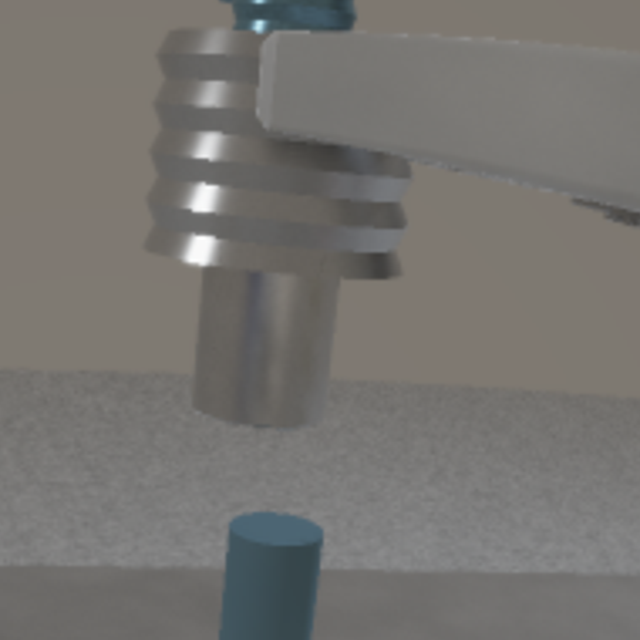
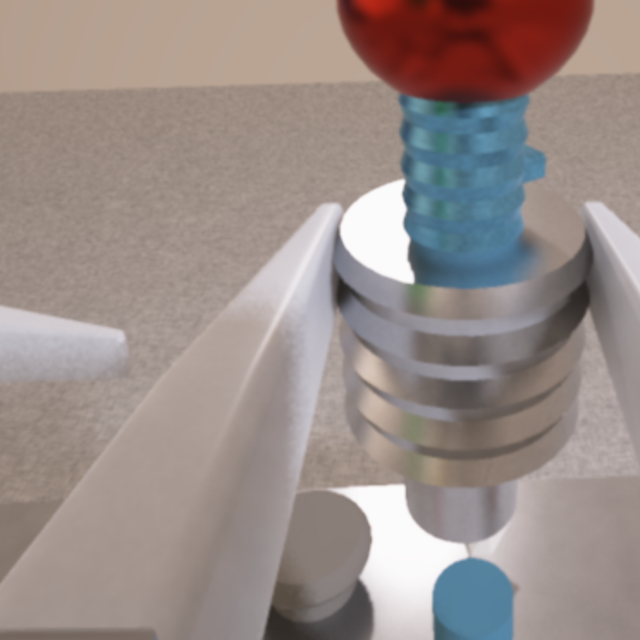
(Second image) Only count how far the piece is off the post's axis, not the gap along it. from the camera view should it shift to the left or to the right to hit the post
to the right
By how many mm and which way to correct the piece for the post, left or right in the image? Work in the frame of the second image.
1.9 mm right
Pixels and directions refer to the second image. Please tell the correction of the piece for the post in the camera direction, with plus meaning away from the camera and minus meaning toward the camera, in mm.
-5.0 mm
